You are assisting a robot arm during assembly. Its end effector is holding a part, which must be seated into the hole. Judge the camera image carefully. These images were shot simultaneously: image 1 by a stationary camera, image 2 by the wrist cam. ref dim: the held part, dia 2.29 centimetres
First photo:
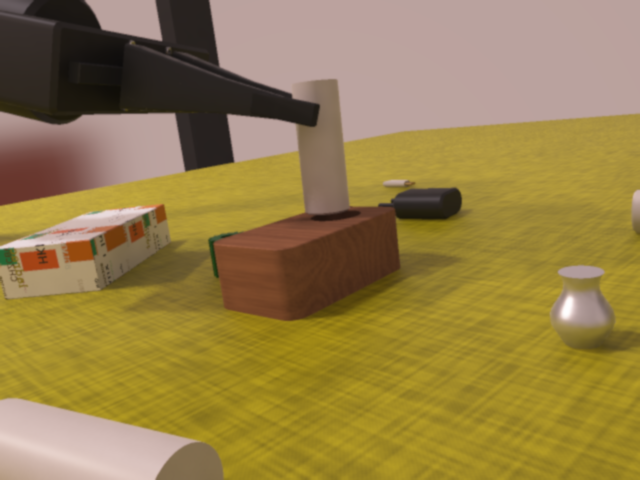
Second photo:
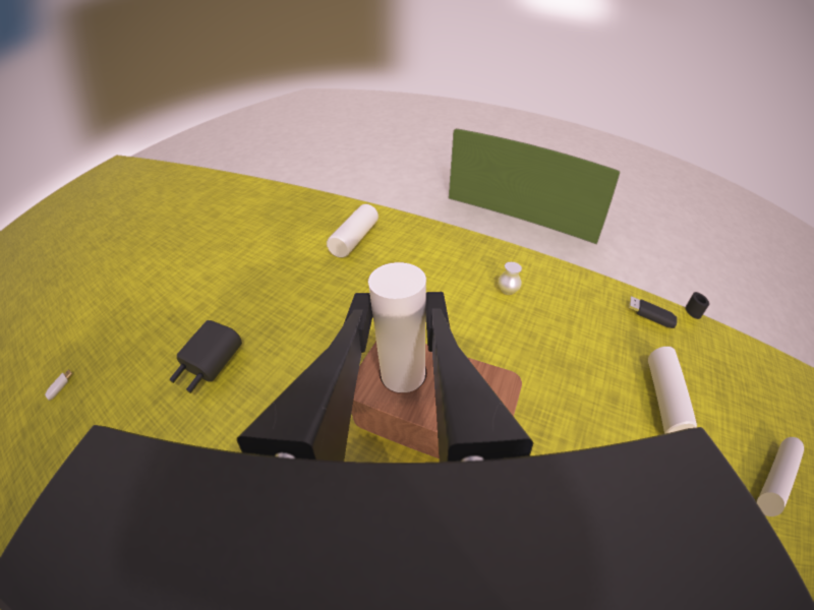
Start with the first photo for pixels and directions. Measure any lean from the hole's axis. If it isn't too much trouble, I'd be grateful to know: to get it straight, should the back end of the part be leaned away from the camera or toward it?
Toward

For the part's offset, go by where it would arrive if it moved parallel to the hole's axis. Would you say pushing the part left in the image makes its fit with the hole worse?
Yes

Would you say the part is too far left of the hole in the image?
Yes

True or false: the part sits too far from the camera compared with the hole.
True

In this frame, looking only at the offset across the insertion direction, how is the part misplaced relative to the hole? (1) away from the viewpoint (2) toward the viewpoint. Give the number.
1
